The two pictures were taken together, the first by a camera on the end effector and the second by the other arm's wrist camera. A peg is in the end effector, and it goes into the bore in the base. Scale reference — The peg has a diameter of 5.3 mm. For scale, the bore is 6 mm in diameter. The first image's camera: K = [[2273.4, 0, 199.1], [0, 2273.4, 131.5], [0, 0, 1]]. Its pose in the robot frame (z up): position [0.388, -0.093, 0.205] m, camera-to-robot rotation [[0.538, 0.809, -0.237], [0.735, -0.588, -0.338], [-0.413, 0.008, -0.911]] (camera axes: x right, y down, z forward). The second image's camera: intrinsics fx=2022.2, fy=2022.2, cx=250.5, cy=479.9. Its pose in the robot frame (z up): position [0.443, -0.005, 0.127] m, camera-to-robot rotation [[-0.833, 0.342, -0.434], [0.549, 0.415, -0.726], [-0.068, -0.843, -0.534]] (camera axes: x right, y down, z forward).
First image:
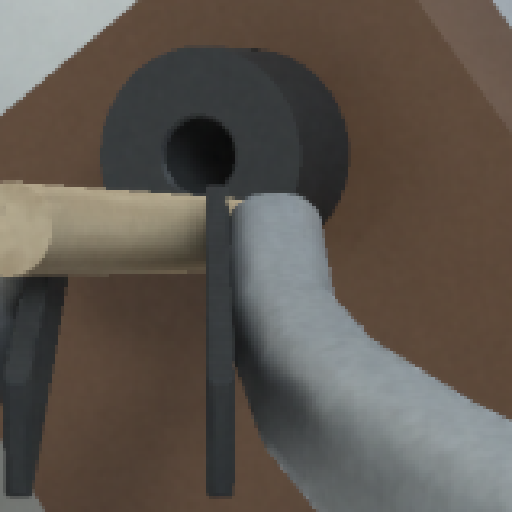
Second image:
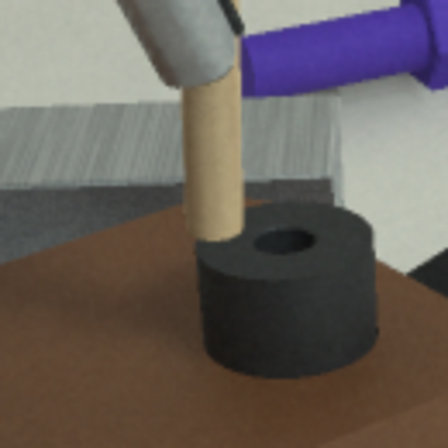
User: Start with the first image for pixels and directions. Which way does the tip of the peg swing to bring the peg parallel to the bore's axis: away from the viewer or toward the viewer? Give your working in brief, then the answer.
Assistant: If it were straight, the peg would be seen about 23° from end-on
It's seen about 18° from end-on
Its rear end leans 23 - 18 = 5° toward the viewer, so its tip points away from the viewer
Answer: toward
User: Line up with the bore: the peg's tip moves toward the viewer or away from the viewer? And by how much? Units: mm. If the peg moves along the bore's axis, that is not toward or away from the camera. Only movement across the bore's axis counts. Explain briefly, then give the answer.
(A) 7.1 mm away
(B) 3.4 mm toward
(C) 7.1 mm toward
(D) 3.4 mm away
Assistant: The first image: tip at (262,236), bore at (198,156)
The second image: tip at (214,226), bore at (284,239)
Let g be the gap along the axis, d the offset away from the first image's camera, and s the offset downward in the first image
s ≈ 6.6 mm
In the first image it looks -4.6 mm out along the axis: 0.41 g + 0.91 d - 0.04 s = -4.6
In the second image it looks 1.6 mm out along the axis: 0.9 g + 0.43 d - 0.01 s = 1.6
Solving: g = 5.3 mm, d = -7.1 mm
Answer: A
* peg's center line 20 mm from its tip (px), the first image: (172,233)
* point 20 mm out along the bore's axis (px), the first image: (81,161)
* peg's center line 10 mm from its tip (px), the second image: (211,128)
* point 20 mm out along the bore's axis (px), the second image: (271,40)
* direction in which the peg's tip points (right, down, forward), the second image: [0.01, 0.79, 0.61]
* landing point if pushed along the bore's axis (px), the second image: (218,277)
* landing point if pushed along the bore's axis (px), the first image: (289,232)
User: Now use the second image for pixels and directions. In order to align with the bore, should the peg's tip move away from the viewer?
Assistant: yes
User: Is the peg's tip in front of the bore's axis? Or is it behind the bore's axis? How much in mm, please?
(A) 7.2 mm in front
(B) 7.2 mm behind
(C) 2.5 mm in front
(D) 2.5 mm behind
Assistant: A
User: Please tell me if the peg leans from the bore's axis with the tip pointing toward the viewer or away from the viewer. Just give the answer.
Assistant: away
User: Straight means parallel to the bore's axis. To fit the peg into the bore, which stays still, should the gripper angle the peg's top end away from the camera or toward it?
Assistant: Angle the top end 5 degrees away from the camera.
